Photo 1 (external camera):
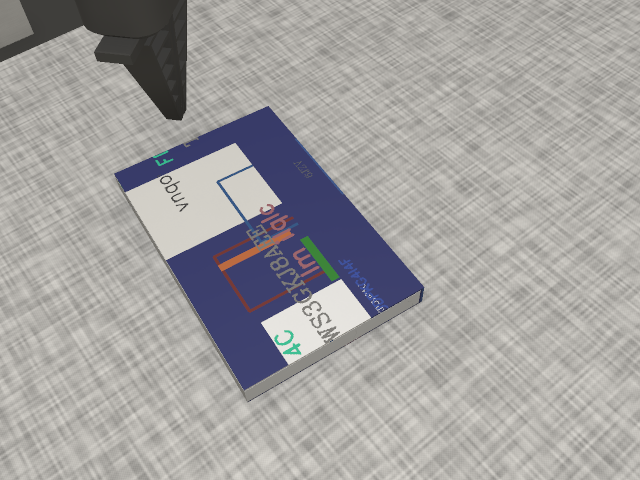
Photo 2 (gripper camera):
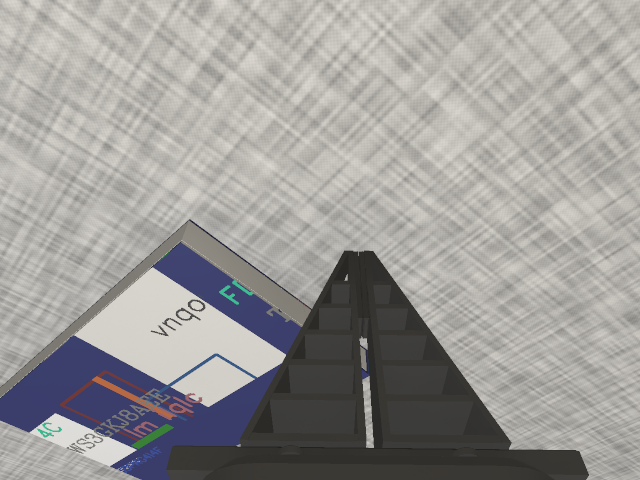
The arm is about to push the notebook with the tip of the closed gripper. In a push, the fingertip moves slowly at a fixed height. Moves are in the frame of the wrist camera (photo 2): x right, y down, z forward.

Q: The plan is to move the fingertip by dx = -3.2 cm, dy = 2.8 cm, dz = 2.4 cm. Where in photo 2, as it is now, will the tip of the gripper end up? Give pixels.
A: (269, 333)

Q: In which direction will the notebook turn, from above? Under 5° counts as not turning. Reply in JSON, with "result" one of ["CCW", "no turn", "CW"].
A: {"result": "no turn"}

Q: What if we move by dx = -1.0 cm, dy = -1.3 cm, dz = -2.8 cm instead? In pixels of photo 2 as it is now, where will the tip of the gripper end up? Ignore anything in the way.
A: (331, 217)
